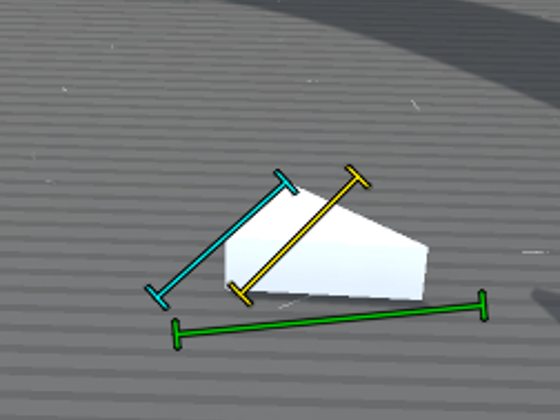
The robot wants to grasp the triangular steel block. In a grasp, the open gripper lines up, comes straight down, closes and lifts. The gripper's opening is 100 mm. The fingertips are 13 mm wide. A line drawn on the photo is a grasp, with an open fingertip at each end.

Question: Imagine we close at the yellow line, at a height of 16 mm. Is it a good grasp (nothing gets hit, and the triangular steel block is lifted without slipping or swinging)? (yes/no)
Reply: yes
